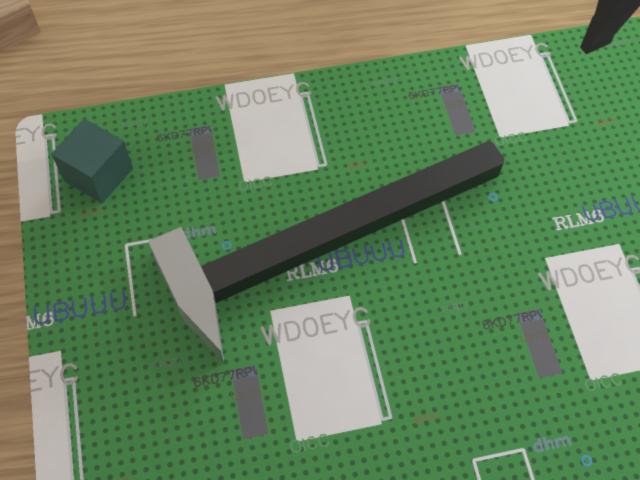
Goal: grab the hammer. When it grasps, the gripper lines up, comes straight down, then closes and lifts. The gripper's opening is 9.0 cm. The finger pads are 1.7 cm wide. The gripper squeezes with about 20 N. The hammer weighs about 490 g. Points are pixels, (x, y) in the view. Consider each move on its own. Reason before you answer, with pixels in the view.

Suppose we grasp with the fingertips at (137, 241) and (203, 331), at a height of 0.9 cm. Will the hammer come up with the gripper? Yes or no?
Way in: a finger hits the hammer at (211, 315).
Answer: No

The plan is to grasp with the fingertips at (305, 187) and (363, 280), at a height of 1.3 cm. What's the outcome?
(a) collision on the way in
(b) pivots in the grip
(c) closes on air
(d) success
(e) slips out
Way in: clear.
The fingers overlap it by 0.7 cm from their tips.
Width at the pads: 2.4 cm
Once gripped, the pads press on it head-on.
Weight: about 490 g
Center of mass: (213, 276), 9.5 cm horizontally from the middle of where it's gripped
That's more twist than the pads can resist.
Answer: b

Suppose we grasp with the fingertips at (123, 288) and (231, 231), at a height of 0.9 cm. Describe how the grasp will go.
Way in: clear.
The fingers overlap it by 1.8 cm from their tips.
Width at the pads: 2.7 cm
Once gripped, the pads press on it head-on.
Weight: about 490 g
Center of mass: (213, 276), 3.2 cm horizontally from the middle of where it's gripped
The pads can hold that.
Answer: It's held firmly, and lifts cleanly.

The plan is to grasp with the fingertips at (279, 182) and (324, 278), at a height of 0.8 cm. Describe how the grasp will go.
Way in: clear.
The fingers overlap it by 1.1 cm from their tips.
Width at the pads: 2.6 cm
Once gripped, the pads press on it about 5° from head-on.
Weight: about 490 g
Center of mass: (213, 276), 7.6 cm horizontally from the middle of where it's gripped
That's more twist than the pads can resist.
Answer: It swings in the fingers, since they grip too far from its center of mass.

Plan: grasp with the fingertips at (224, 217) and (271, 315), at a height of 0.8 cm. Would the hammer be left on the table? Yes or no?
Way in: clear.
The fingers overlap it by 1.2 cm from their tips.
Width at the pads: 2.4 cm
Once gripped, the pads press on it head-on.
Weight: about 490 g
Center of mass: (213, 276), 2.7 cm horizontally from the middle of where it's gripped
The pads can hold that.
Answer: No

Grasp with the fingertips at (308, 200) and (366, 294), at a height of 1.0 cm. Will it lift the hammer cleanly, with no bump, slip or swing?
Way in: clear.
The fingers overlap it by 1.0 cm from their tips.
Width at the pads: 2.6 cm
Once gripped, the pads press on it about 5° from head-on.
Weight: about 490 g
Center of mass: (213, 276), 9.2 cm horizontally from the middle of where it's gripped
That's more twist than the pads can resist.
Answer: No.

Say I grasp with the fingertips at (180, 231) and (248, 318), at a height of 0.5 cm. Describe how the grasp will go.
Way in: clear.
The fingers overlap it by 2.2 cm from their tips.
Width at the pads: 5.9 cm
Once gripped, the pads press on it about 10° from head-on.
Weight: about 490 g
Center of mass: (213, 276), 1.4 cm horizontally from the middle of where it's gripped
The pads can hold that.
Answer: It's held firmly, and lifts cleanly.

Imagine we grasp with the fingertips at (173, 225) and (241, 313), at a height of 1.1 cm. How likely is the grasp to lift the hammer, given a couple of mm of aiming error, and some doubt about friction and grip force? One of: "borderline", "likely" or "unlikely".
Way in: clear.
The fingers overlap it by 1.5 cm from their tips.
Width at the pads: 6.0 cm
Once gripped, the pads press on it about 10° from head-on.
Weight: about 490 g
Center of mass: (213, 276), 1.3 cm horizontally from the middle of where it's gripped
The pads can hold that.
Answer: likely
